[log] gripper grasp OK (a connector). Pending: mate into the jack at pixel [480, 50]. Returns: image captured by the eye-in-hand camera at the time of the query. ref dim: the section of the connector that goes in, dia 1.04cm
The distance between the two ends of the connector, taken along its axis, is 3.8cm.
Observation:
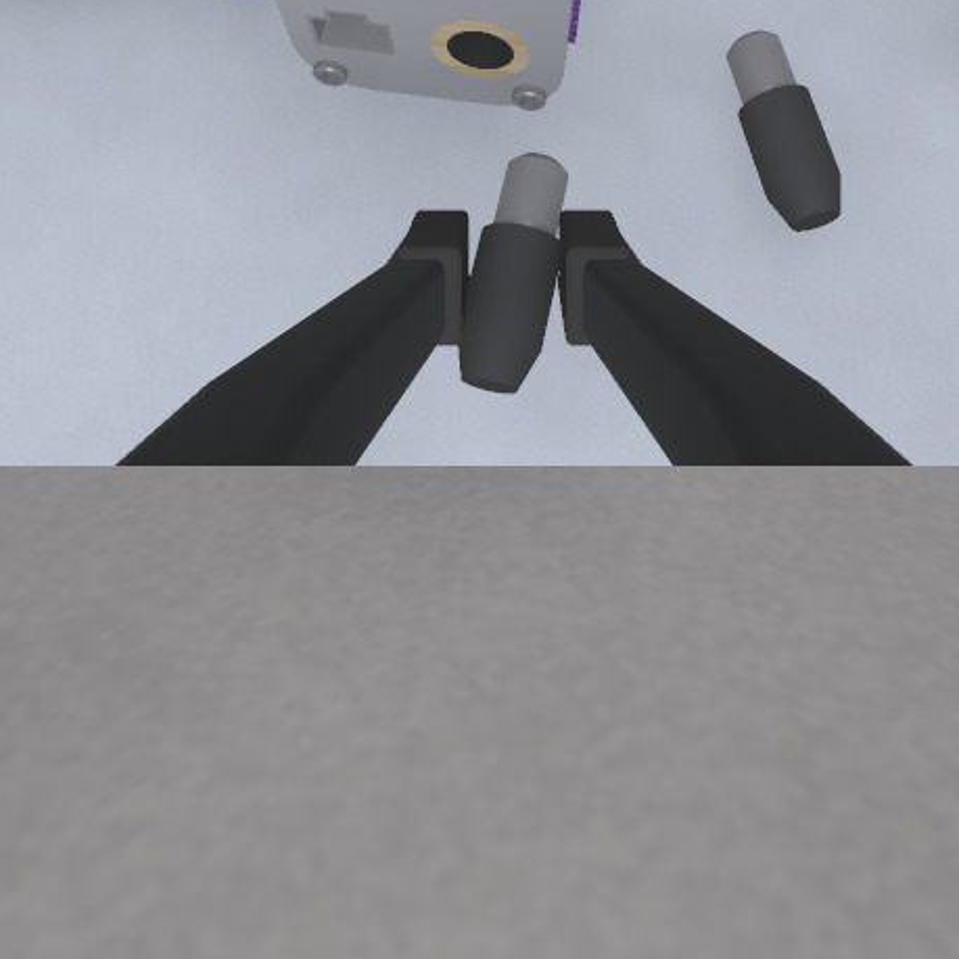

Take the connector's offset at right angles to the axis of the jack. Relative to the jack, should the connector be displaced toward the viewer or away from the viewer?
Toward the viewer
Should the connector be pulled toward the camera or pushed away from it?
pulled
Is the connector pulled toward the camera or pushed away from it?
pushed
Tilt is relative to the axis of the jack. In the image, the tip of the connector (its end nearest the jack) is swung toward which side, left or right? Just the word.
right
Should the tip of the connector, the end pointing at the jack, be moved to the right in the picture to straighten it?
No
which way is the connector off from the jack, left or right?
right
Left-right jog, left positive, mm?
12.6 mm
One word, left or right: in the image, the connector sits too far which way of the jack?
right
